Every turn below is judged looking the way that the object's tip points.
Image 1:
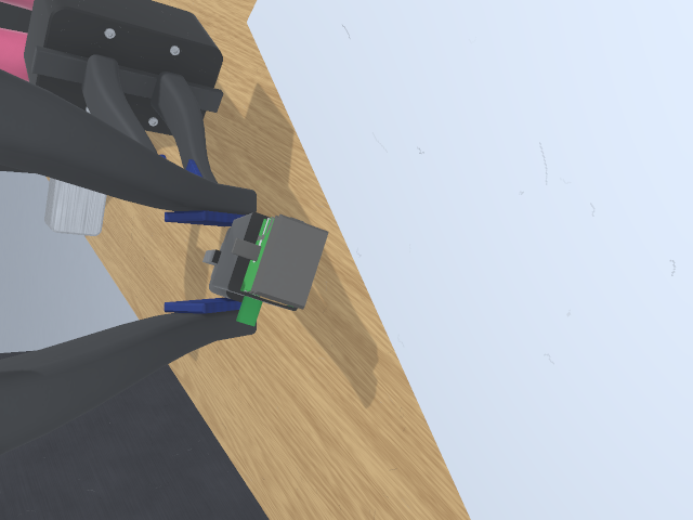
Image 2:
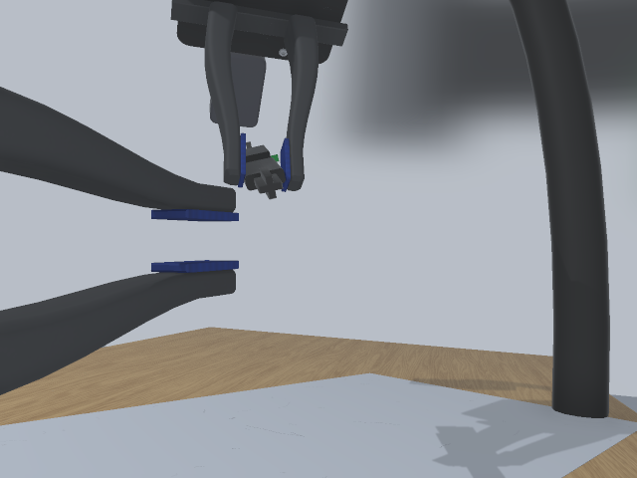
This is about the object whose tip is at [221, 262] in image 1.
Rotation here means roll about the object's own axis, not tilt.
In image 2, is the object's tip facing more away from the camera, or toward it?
Toward

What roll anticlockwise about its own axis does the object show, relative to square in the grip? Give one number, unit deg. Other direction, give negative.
-19

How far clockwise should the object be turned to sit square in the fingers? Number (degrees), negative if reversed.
-19
